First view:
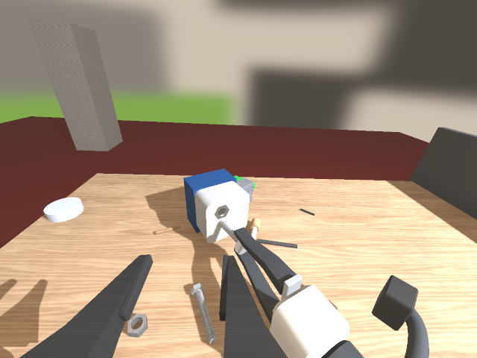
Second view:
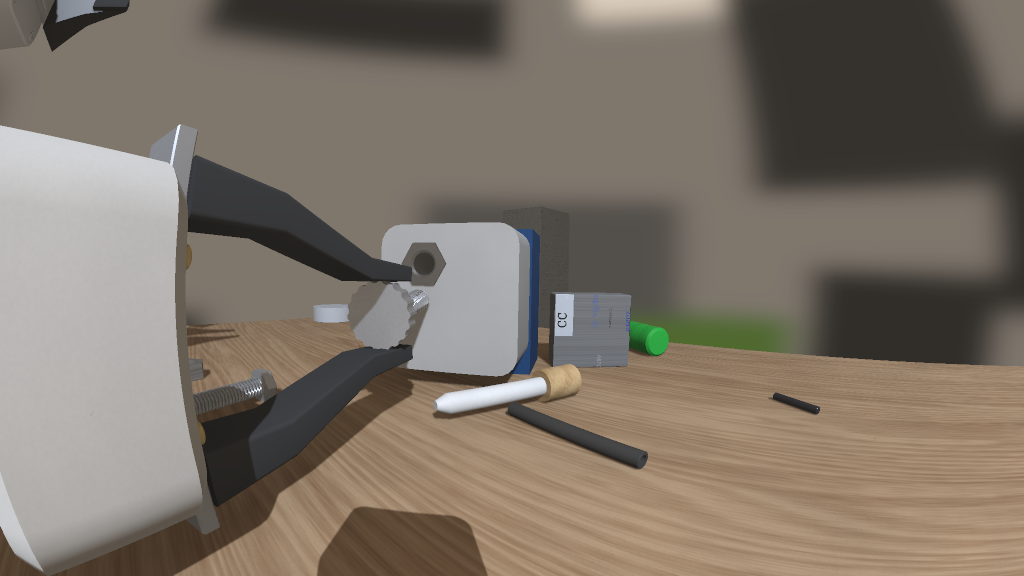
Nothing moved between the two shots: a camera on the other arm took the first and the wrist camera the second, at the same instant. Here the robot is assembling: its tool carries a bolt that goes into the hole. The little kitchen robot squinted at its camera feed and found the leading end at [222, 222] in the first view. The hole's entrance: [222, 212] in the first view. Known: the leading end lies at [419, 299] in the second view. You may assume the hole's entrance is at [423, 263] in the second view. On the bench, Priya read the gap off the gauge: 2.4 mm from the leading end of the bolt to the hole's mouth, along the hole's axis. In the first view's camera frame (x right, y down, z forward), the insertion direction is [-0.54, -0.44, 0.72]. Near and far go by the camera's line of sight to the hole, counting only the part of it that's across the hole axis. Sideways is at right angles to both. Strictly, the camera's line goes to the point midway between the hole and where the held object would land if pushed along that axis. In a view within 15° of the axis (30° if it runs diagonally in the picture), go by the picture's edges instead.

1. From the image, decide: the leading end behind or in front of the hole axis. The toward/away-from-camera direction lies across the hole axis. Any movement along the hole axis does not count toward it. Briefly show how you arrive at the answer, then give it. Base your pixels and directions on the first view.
The first view: leading end at [222, 222], hole at [222, 212]
The second view: leading end at [419, 299], hole at [423, 263]
Let g be the gap along the axis, d the offset away from the first view's camera, and s the offset to the right in the first view
s ≈ -10.7 mm
In the first view it looks 13.0 mm out along the axis: 0.74 g + 0.67 d + 0.02 s = 13.0
In the second view it looks 1.0 mm out along the axis: 0.4 g - 0.49 d - 0.78 s = 1.0
Solving: g = 2.5 mm, d = 17.0 mm
Answer: Behind

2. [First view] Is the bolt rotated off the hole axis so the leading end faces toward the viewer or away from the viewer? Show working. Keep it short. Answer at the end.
If it were straight, the bolt would be seen about 50° from end-on
It's seen about 55° from end-on
Its rear end leans 55 - 50 = 5° away from the viewer, so its leading end points toward the viewer
Answer: Toward

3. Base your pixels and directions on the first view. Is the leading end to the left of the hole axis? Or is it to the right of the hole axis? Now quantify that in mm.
Left, 10.7 mm

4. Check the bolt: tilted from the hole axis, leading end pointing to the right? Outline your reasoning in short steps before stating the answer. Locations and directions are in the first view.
Leading end at [222, 222]
30 mm back along its center line: [233, 234]
If it were straight, that would be at [231, 234]
The difference has a component of 1.5 px to the right
At about 0.67 px/mm, that's 1.5 / 0.67 = 2.2 mm
Its rear end leans asin(2.2 / 30) = 4° that way, so its leading end points to the left
Answer: No
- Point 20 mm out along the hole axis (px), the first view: [228, 219]
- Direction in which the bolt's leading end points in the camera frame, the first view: [-0.63, -0.45, 0.64]
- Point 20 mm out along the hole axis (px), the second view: [407, 262]
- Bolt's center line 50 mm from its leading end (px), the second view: [384, 313]
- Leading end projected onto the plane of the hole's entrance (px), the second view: [421, 299]
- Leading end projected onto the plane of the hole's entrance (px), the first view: [221, 221]

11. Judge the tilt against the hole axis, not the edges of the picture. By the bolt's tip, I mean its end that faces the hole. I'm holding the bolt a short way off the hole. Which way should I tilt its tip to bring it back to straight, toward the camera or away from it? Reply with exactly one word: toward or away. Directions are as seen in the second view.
toward

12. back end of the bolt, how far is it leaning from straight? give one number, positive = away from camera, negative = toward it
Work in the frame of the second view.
-6°

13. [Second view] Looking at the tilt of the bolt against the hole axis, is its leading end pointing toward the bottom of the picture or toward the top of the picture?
Up

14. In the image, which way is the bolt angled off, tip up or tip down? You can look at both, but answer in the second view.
Tip up
